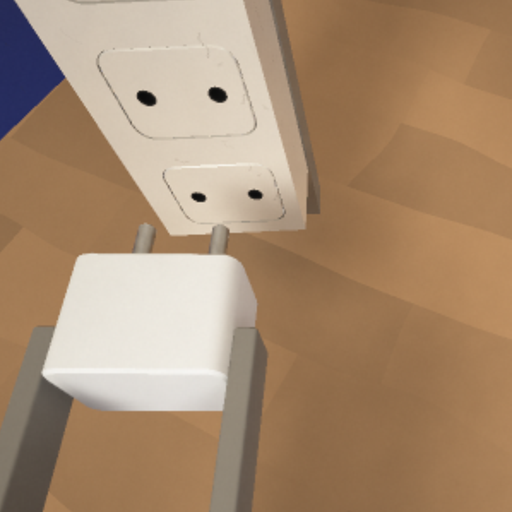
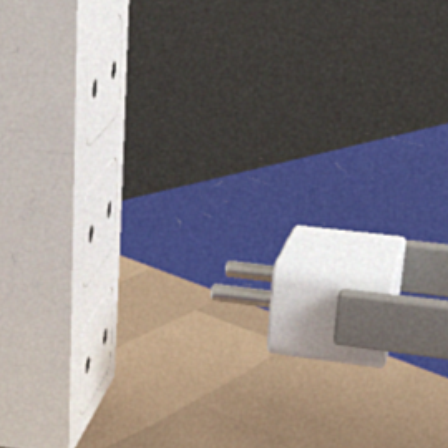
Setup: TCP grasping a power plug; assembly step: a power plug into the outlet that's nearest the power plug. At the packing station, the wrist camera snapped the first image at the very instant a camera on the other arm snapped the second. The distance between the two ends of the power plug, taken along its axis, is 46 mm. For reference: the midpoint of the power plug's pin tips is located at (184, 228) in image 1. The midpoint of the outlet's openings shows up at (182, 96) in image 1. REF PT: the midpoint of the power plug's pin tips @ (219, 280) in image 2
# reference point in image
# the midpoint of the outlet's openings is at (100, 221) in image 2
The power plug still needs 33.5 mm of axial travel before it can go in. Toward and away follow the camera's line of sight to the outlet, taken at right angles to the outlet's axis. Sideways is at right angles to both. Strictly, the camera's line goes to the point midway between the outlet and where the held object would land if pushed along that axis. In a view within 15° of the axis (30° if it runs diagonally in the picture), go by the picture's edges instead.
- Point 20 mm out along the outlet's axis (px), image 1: (171, 153)
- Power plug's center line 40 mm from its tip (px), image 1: (156, 368)
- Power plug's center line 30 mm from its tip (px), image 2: (332, 293)
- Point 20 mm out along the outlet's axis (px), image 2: (172, 230)
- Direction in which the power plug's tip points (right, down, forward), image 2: [-0.95, -0.13, 0.28]
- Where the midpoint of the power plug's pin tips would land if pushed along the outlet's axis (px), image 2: (99, 264)
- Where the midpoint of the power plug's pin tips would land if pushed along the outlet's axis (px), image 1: (199, 134)
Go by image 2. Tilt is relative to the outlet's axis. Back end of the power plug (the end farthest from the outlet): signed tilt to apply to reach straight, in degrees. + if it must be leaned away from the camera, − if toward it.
2°
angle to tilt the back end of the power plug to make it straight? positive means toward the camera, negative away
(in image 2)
-2°
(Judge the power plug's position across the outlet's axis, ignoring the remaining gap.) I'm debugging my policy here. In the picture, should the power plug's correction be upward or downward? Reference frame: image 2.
Upward
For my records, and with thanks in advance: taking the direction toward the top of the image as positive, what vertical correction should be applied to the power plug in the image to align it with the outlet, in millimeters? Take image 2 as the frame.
+11.7 mm
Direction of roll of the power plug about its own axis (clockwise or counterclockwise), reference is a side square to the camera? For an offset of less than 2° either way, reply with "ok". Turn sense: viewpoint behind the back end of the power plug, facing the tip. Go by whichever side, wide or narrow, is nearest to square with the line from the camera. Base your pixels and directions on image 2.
Counterclockwise
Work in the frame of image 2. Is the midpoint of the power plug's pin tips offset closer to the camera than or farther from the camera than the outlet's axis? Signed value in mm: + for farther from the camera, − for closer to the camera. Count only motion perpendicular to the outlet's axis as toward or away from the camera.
5.0
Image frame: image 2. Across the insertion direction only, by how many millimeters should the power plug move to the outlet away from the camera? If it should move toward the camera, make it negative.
-5.0 mm
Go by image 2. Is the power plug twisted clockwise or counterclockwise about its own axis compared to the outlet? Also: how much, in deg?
Clockwise, 3°
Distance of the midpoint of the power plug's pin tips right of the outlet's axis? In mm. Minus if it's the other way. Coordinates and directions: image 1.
5.9
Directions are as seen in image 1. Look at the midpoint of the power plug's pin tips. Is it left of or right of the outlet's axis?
Right
